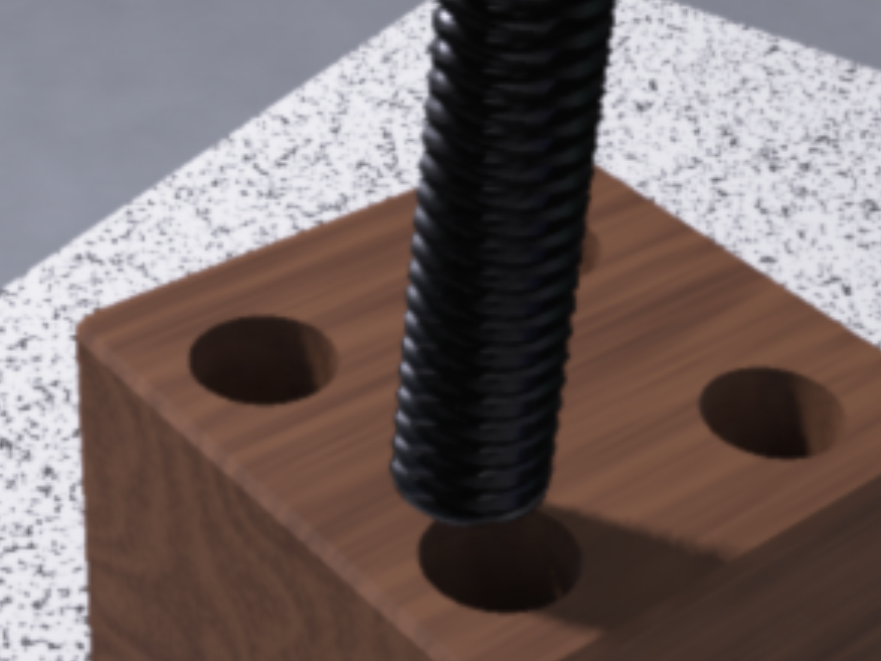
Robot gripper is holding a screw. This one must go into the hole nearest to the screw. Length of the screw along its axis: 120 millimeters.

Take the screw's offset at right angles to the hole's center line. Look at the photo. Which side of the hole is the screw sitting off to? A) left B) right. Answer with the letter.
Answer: A
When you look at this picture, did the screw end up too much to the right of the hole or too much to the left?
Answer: left
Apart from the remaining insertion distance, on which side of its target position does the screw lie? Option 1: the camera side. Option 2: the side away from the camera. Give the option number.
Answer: 2
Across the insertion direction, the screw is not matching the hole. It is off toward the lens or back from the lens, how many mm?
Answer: Back from the lens, 3.8 mm.
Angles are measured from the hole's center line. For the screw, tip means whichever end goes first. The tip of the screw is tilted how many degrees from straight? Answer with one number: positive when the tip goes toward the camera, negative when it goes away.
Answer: +1.5°
